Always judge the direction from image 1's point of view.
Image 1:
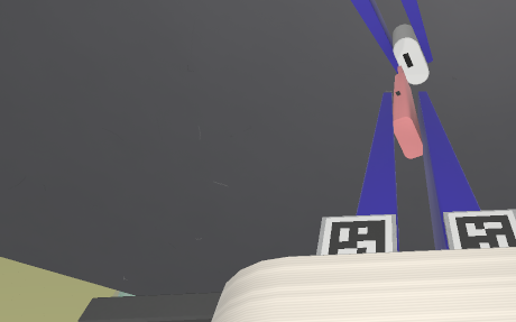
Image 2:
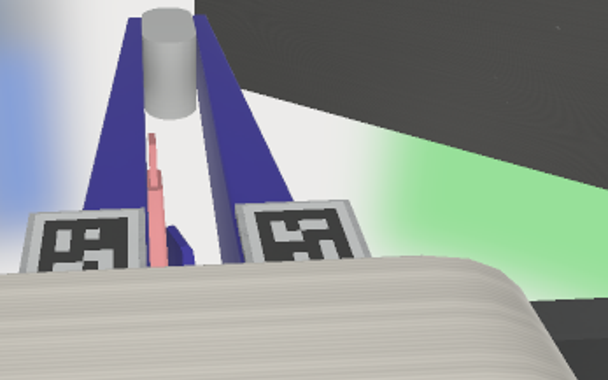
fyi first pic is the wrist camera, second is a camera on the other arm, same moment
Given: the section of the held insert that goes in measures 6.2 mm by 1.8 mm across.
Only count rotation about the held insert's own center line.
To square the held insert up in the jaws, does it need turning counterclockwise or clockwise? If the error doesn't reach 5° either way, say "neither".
clockwise
